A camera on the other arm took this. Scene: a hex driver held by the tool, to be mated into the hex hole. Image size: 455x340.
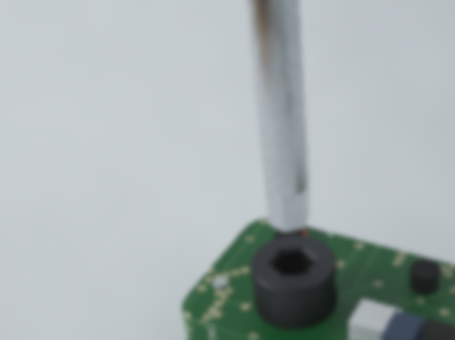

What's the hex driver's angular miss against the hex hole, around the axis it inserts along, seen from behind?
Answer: 14 degrees counterclockwise
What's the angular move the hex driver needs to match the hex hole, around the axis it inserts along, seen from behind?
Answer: 14 degrees clockwise
